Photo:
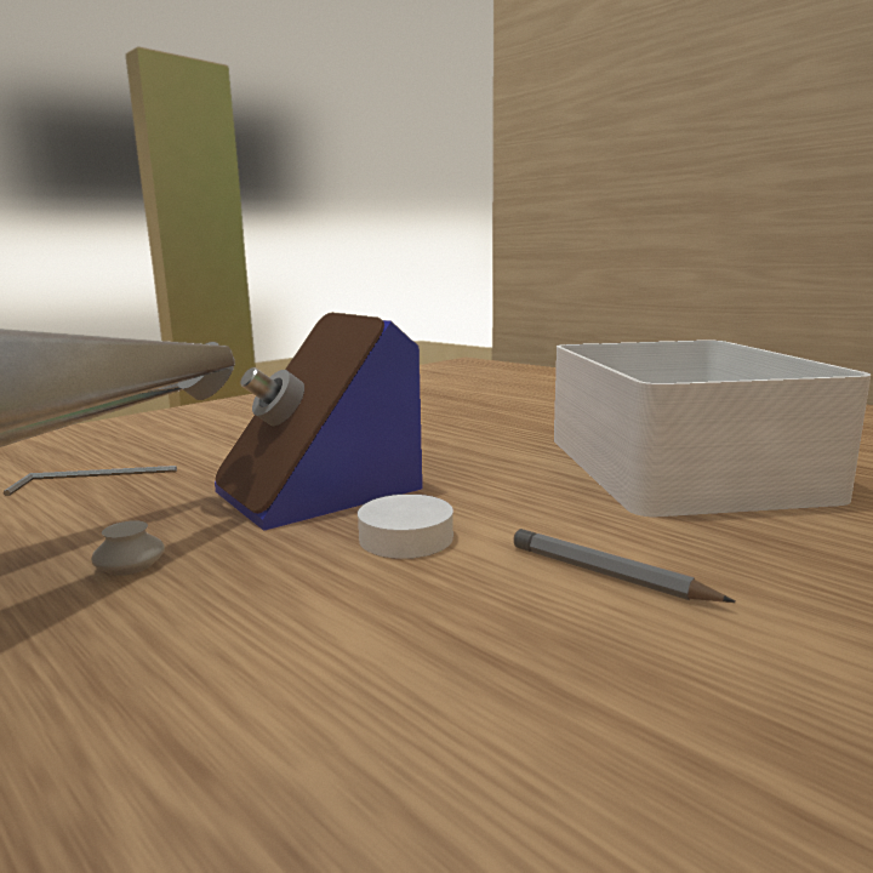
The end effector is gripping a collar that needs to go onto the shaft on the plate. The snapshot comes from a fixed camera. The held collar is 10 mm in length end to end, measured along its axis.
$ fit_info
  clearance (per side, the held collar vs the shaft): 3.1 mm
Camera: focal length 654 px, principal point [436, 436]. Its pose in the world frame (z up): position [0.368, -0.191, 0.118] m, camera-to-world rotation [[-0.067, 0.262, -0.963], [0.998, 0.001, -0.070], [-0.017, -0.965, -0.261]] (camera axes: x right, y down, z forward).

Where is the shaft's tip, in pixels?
[247, 376]
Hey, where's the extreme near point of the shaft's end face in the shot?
[250, 378]
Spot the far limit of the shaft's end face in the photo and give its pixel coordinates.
[244, 374]
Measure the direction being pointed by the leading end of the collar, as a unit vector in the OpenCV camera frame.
[0.54, 0.52, 0.66]
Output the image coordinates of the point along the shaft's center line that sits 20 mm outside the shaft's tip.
[214, 352]
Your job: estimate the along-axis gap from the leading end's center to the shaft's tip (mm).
10 mm
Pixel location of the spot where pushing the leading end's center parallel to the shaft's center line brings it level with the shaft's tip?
[231, 388]
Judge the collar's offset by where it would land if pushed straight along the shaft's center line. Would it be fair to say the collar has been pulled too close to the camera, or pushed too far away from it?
pushed
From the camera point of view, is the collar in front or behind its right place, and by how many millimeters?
Behind, 8 mm
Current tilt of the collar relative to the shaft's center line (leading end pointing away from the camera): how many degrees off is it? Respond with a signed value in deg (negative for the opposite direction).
5
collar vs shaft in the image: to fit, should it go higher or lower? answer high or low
high
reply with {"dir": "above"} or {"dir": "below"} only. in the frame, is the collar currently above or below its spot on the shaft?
{"dir": "below"}
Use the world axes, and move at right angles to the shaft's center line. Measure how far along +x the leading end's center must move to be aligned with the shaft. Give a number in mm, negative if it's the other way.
3
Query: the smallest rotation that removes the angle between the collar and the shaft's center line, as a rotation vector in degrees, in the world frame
[4, -1, -4]
